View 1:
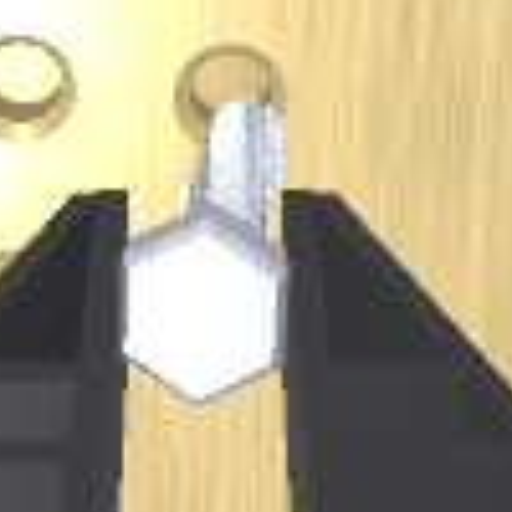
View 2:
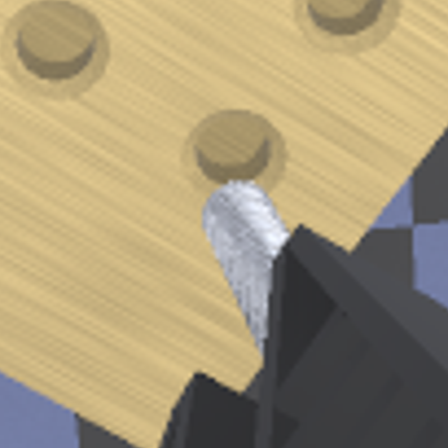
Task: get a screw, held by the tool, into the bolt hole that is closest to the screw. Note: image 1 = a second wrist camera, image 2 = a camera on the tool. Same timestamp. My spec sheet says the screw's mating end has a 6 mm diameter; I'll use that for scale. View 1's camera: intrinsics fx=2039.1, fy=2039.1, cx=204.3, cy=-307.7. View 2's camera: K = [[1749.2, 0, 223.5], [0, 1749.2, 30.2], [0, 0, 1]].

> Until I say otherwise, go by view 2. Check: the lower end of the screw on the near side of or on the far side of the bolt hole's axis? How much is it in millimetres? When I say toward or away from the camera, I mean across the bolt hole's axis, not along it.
Far side, 1.1 mm

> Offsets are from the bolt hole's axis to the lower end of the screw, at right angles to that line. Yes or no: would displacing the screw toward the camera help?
Yes
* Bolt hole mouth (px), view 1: (230, 99)
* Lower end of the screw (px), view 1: (247, 136)
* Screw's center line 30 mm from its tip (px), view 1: (210, 278)
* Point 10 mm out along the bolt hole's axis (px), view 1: (232, 151)
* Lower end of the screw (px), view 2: (236, 213)
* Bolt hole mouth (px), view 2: (234, 158)
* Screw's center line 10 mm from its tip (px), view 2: (265, 270)
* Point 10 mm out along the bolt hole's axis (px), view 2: (242, 211)
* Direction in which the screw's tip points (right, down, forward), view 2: [-0.21, -0.33, 0.92]
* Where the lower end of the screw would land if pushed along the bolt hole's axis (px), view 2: (230, 170)
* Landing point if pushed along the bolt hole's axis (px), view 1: (245, 95)
